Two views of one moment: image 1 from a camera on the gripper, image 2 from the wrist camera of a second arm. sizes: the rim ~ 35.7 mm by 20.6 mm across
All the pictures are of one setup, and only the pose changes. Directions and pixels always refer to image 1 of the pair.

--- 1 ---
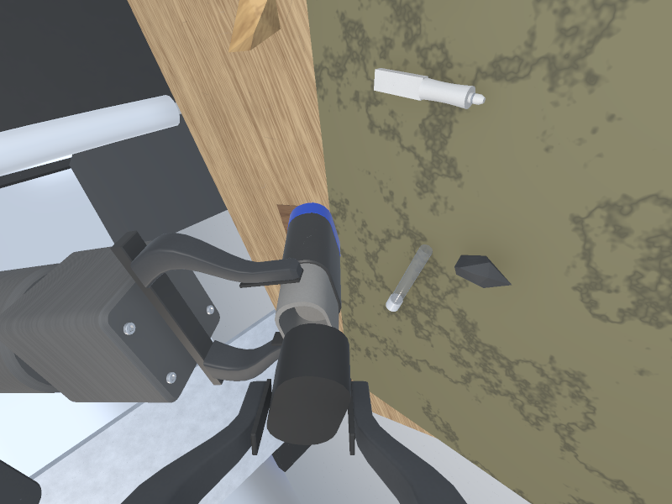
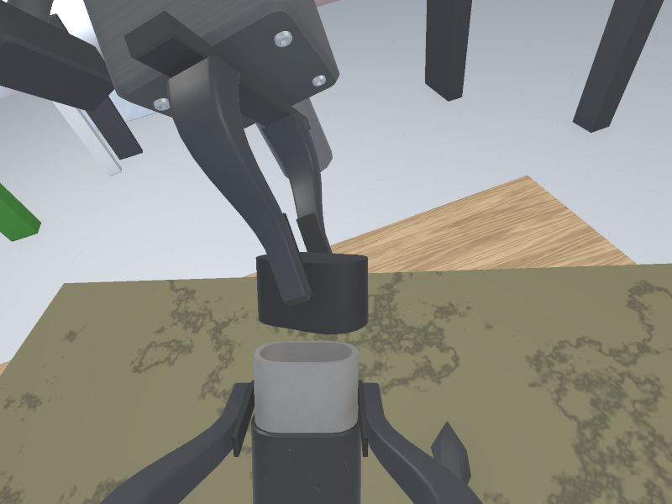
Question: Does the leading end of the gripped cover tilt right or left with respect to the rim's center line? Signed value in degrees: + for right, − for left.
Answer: +1
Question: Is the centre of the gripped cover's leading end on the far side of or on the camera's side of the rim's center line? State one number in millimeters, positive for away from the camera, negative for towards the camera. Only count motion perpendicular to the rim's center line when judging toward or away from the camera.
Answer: +1
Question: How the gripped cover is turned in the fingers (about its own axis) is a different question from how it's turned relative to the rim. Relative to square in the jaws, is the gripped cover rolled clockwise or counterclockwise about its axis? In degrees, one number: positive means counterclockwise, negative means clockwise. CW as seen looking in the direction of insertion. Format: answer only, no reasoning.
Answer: -14
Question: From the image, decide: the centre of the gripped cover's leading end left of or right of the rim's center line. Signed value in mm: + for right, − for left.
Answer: +2
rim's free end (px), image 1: (308, 334)
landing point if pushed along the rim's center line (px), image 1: (312, 337)
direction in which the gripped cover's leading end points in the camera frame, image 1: [0.01, -0.57, 0.82]

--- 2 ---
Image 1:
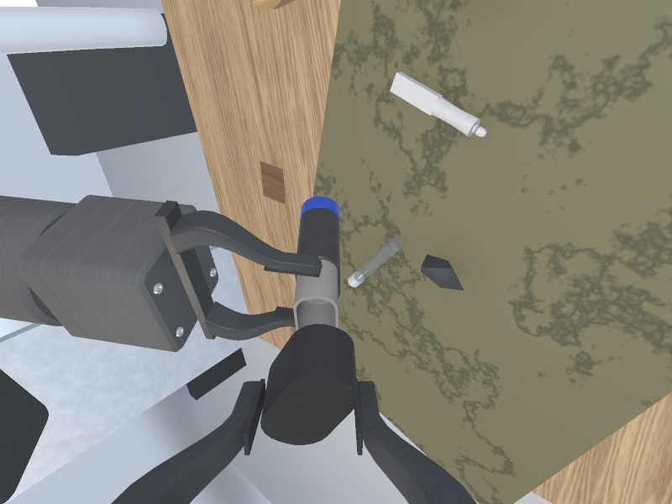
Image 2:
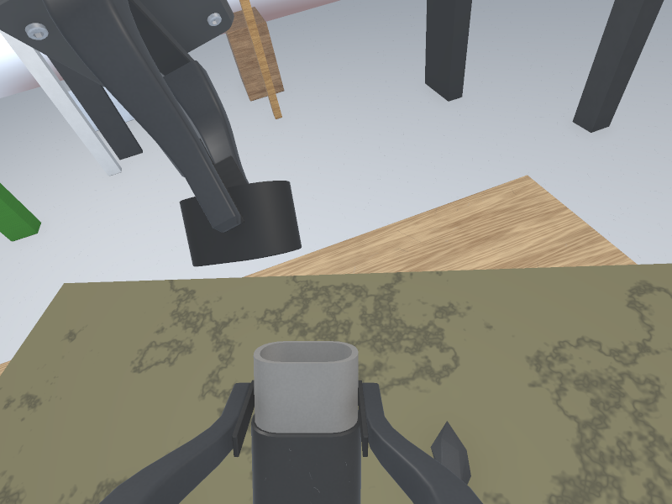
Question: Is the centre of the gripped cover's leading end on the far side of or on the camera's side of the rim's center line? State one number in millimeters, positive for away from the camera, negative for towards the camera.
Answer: -20
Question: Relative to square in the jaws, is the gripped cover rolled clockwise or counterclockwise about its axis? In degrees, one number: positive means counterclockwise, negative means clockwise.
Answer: -30
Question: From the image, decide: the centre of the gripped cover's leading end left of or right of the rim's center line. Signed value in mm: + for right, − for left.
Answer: -2
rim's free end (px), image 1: (316, 320)
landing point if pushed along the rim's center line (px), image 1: (314, 293)
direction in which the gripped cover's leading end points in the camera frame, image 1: [-0.01, -0.55, 0.84]

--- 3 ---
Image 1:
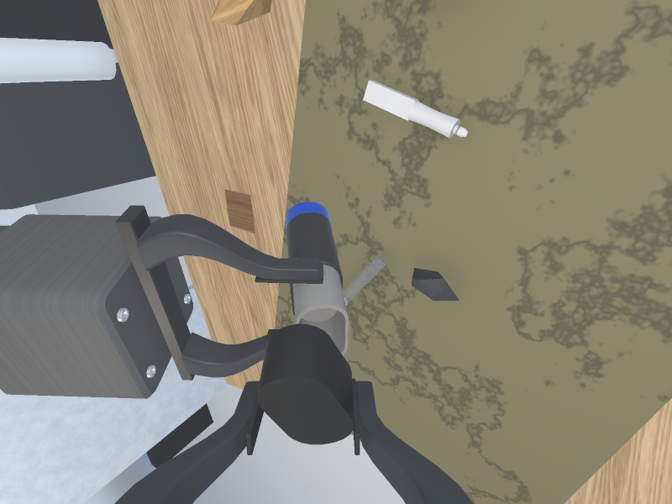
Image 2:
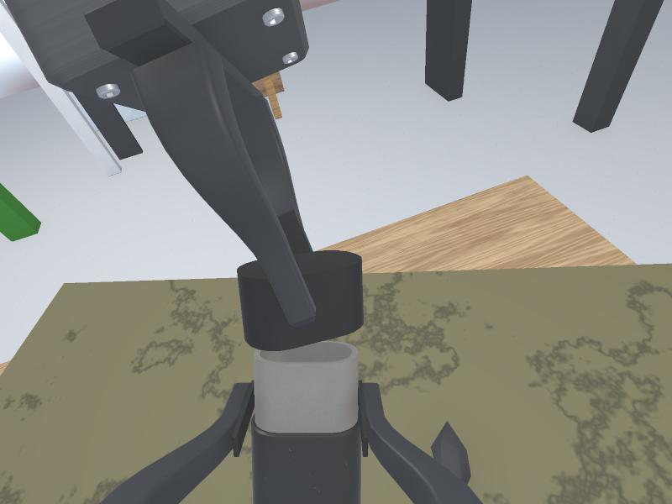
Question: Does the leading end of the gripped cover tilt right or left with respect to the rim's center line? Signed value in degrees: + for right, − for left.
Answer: +8
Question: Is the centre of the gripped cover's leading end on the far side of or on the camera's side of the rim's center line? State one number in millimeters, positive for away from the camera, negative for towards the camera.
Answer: 0
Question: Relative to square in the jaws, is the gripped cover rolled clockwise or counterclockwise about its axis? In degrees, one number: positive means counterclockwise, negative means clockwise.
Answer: +25
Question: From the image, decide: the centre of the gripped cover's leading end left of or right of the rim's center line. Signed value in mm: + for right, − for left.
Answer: -6
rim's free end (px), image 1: (322, 336)
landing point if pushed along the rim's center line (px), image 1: (308, 338)
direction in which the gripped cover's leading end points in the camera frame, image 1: [0.00, -0.57, 0.82]

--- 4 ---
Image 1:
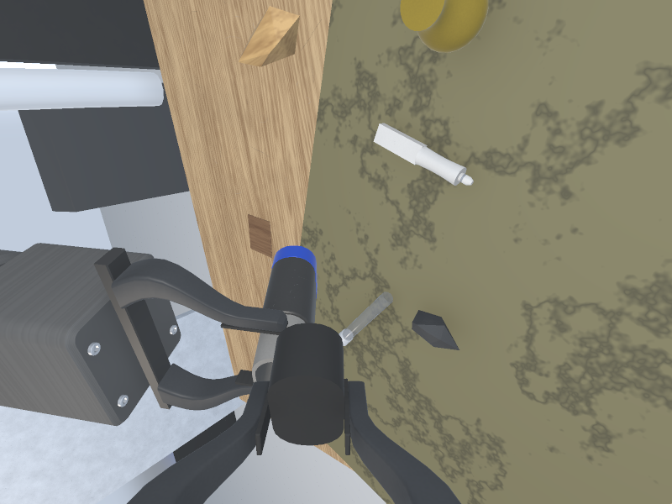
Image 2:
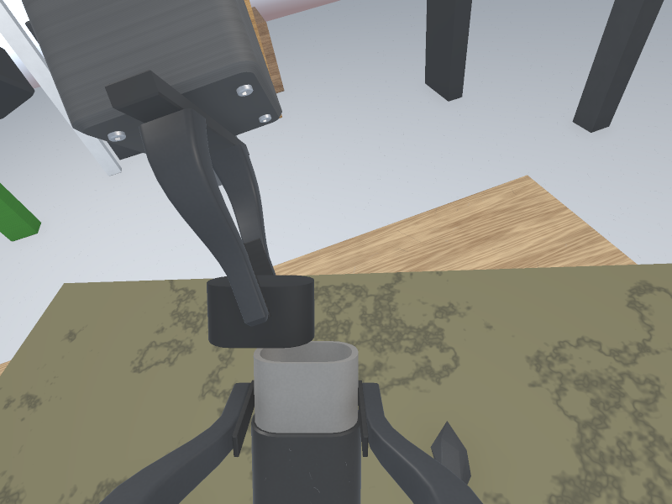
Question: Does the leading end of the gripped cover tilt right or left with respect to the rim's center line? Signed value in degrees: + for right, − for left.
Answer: 0
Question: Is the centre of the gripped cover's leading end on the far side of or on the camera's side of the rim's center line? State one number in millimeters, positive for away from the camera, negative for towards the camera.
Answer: -19
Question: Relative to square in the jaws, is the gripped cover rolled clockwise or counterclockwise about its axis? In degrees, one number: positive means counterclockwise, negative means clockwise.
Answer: 0
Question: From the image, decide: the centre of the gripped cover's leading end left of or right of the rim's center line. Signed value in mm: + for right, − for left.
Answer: +11
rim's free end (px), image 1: (280, 387)
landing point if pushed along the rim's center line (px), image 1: (310, 358)
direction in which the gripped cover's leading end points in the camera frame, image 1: [0.00, -0.57, 0.82]

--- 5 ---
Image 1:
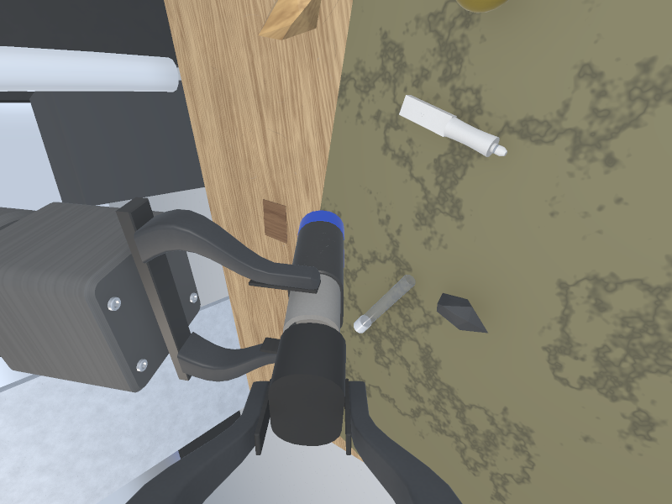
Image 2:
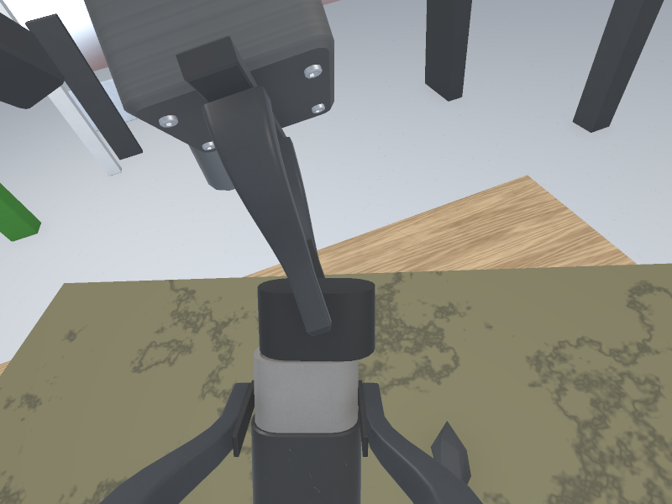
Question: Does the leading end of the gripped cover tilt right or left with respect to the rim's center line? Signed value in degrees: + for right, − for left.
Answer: +1
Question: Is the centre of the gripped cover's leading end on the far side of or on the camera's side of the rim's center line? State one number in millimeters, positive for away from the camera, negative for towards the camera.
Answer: +4
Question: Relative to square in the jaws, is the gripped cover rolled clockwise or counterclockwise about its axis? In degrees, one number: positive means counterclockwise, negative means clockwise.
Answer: -3
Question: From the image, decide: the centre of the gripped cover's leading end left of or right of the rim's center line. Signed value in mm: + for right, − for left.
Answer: +1
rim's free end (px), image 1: (312, 349)
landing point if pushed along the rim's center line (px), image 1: (312, 356)
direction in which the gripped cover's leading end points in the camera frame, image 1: [0.05, -0.55, 0.83]
